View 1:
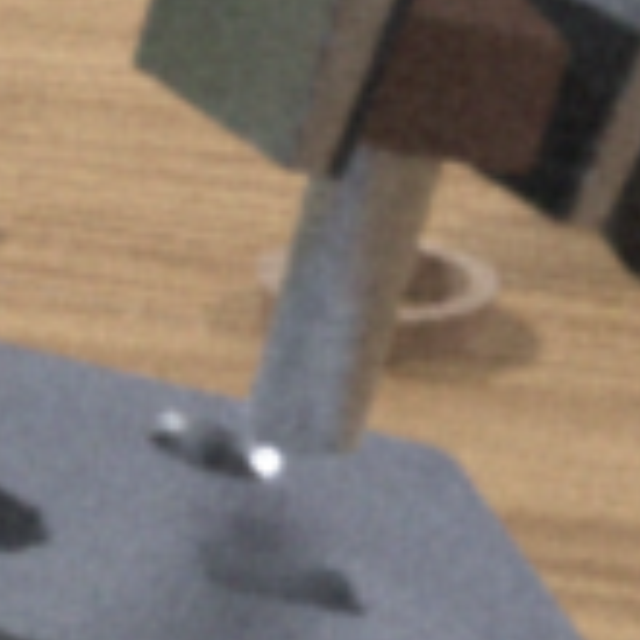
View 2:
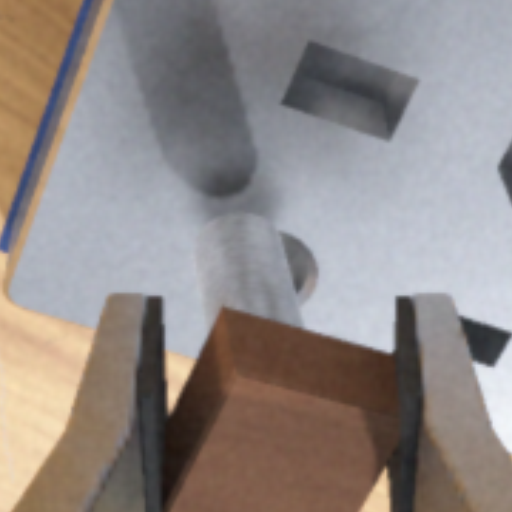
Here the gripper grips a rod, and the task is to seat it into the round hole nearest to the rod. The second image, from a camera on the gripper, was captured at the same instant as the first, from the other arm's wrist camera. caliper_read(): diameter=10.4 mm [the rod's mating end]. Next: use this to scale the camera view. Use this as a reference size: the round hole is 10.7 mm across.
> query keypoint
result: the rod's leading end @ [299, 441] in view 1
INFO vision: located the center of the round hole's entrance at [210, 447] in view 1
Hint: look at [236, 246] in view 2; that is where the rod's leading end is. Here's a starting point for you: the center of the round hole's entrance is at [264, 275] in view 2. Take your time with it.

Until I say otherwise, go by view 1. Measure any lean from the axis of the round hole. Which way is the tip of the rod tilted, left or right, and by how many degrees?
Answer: Right, 5 degrees

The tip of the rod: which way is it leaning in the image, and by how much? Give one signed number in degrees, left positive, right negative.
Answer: -5°

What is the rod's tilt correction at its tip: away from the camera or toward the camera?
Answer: The tip needs 4° toward the camera.

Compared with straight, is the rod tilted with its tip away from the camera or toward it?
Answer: It's tilted with its tip away from the camera.
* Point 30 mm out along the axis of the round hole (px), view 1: [327, 122]
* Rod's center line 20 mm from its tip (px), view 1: [360, 222]
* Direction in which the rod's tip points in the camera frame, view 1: [-0.21, 0.85, 0.48]
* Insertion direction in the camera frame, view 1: [-0.30, 0.86, 0.42]
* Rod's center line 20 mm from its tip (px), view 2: [259, 348]
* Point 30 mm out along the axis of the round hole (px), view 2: [271, 434]
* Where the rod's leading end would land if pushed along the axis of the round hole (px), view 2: [235, 226]
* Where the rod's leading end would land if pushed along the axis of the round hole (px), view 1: [282, 484]
